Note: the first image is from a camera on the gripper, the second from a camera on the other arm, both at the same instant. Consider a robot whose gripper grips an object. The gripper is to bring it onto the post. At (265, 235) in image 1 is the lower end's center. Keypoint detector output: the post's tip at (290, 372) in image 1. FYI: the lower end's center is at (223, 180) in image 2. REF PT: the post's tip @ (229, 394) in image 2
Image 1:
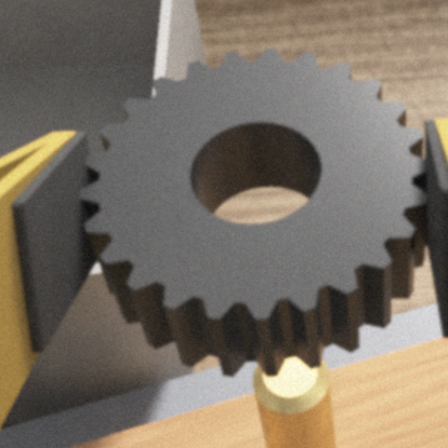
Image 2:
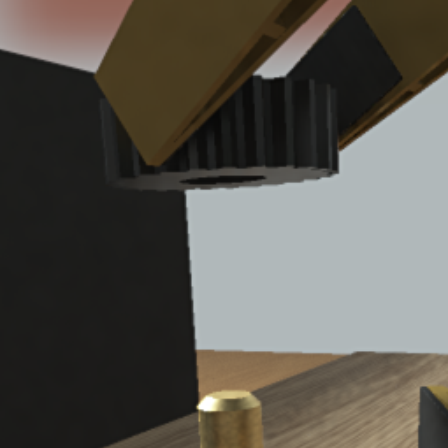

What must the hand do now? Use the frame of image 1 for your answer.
Shift the object 1.5 mm farther from the camera. Then guide it straight on.
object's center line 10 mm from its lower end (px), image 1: (258, 188)
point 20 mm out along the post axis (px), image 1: (280, 308)
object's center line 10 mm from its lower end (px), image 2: (219, 122)
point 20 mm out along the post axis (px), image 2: (223, 293)
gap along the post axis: 41.0 mm
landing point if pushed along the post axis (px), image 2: (234, 395)
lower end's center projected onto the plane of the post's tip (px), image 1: (289, 381)

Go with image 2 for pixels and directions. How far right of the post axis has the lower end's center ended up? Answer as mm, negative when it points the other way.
1.2

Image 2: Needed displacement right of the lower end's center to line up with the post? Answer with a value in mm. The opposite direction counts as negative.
-1.2

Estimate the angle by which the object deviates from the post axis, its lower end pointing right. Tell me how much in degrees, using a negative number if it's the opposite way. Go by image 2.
0
